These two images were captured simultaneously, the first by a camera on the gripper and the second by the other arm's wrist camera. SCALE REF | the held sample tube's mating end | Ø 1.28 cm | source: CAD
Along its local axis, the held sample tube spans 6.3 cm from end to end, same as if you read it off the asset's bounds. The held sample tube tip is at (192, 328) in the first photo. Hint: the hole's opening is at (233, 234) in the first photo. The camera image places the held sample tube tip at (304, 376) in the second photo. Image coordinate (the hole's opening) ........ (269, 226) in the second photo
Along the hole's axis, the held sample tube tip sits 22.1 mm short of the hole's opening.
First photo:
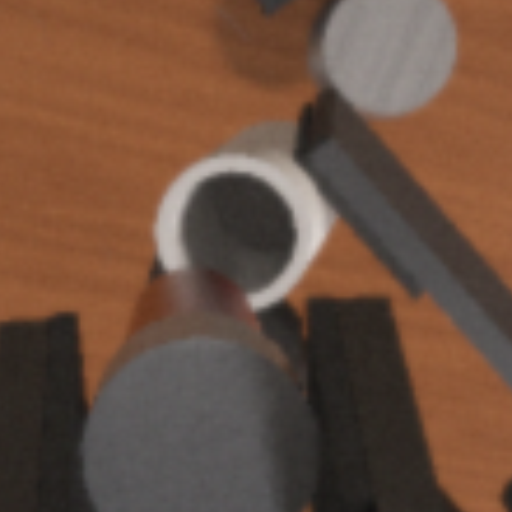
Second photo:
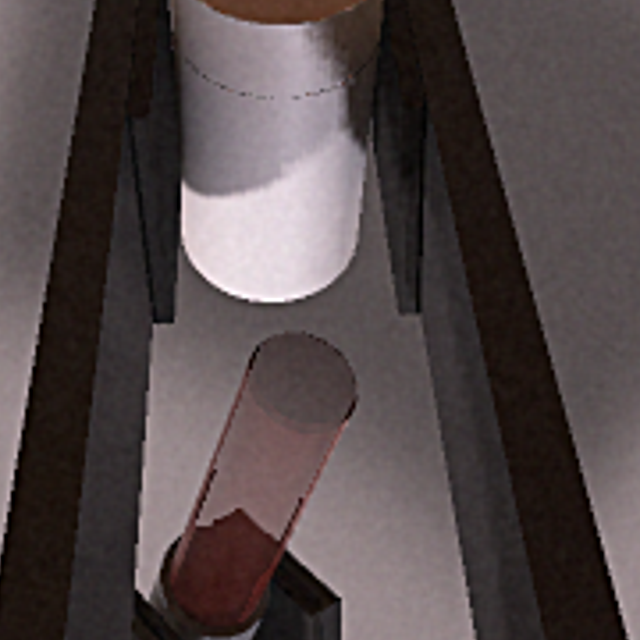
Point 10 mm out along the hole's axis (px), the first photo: (218, 250)
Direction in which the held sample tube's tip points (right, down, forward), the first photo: [0.02, -0.18, 0.98]
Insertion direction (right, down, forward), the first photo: [0.21, -0.27, 0.94]
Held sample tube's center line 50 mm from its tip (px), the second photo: (215, 580)
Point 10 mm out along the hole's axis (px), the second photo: (267, 283)
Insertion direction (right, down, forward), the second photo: [-0.01, -0.73, -0.69]
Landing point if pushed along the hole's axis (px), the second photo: (313, 259)
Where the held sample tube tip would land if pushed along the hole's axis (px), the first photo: (227, 285)
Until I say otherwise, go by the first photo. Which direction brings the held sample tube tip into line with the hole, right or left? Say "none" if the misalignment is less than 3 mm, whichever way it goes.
none
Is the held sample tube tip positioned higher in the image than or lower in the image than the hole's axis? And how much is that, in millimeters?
Lower, 6 mm
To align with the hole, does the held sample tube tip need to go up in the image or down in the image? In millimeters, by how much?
Up, 6 mm
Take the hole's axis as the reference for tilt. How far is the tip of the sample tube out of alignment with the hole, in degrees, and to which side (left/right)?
11 degrees, left
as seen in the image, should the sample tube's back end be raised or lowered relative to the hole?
it should be lowered.
